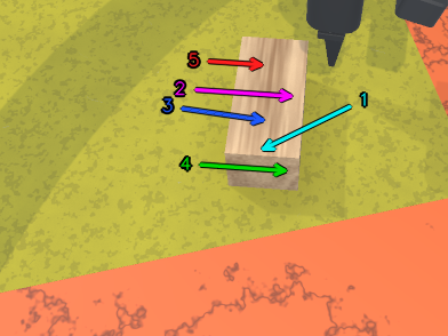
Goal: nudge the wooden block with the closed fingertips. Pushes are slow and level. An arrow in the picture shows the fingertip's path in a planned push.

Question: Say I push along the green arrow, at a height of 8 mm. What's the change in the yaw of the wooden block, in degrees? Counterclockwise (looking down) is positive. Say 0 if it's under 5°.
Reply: 38

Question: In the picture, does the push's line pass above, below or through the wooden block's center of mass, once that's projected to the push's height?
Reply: Below it

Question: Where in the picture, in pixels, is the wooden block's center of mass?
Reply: (269, 111)

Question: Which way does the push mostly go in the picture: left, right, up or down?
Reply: right

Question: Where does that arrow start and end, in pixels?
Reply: From (201, 164) to (284, 170)
